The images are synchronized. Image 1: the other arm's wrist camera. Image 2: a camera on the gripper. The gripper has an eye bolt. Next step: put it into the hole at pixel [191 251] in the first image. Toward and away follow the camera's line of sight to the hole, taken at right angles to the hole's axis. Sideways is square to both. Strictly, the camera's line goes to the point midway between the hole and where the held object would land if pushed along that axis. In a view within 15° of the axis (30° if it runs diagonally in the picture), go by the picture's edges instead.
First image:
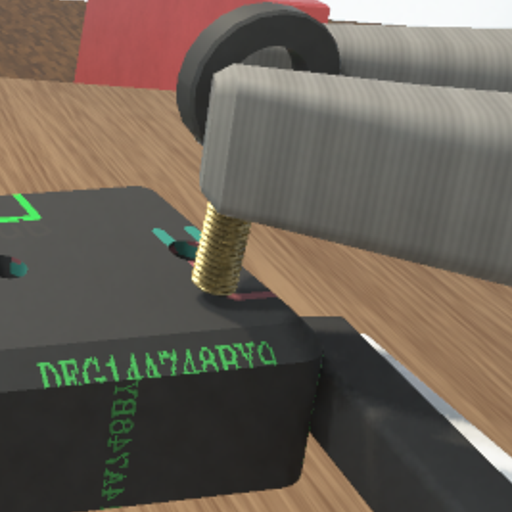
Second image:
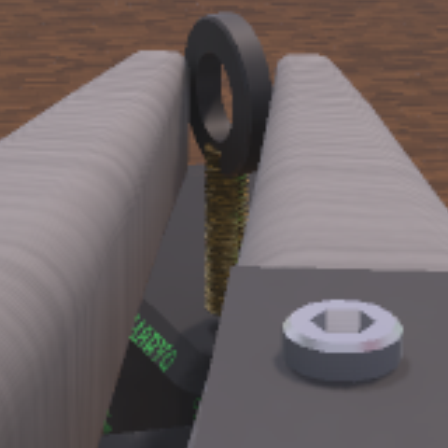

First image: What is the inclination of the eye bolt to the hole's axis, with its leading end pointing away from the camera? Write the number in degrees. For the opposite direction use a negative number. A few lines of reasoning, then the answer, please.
Leading end at (213, 284)
20 mm back along its center line: (258, 88)
If it were straight, that would be at (242, 85)
The difference has a component of 0.0 px towards the camera
At about 3.64 px/mm, that's 0.0 / 3.64 = 0.0 mm
Its tail end leans asin(0.0 / 20) = 0° that way
Final answer: 0

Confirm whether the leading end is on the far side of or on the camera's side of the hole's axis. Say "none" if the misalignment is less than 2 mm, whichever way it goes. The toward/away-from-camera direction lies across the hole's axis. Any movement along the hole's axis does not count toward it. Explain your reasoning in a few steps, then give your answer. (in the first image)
The first image: leading end at (213, 284), hole at (191, 251)
The second image: leading end at (226, 307), hole at (323, 319)
Let g be the gap along the axis, d the offset away from the first image's camera, and s the offset to the right in the first image
s ≈ 2.3 mm
In the first image it looks -2.6 mm out along the axis: 0.89 g + 0.46 d = -2.6
In the second image it looks -8.9 mm across the axis (right is positive): 0.99 d - 0.11 s = -8.9
Solving: g = 1.6 mm, d = -8.7 mm
Final answer: Camera's side

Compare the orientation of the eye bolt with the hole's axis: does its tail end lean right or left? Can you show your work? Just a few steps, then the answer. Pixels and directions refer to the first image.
Leading end at (213, 284)
20 mm back along its center line: (258, 88)
If it were straight, that would be at (242, 85)
The difference has a component of 16.1 px right
At about 12.63 px/mm, that's 16.1 / 12.63 = 1.3 mm
Its tail end leans asin(1.3 / 20) = 4° that way, so its leading end points left
Final answer: Right

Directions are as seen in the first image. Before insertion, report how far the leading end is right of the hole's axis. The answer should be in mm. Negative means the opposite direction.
2.3
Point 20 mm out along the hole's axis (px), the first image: (216, 67)
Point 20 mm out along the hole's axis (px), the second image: (329, 110)
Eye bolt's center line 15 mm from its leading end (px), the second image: (226, 153)
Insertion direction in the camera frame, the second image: [-0.03, 0.98, 0.21]
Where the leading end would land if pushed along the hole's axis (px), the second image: (226, 322)
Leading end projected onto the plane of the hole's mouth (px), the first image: (211, 299)

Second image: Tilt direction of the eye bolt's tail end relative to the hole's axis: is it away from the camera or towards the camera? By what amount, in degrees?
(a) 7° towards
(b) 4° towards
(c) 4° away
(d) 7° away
b

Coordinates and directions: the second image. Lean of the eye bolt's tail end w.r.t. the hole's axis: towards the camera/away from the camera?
Towards
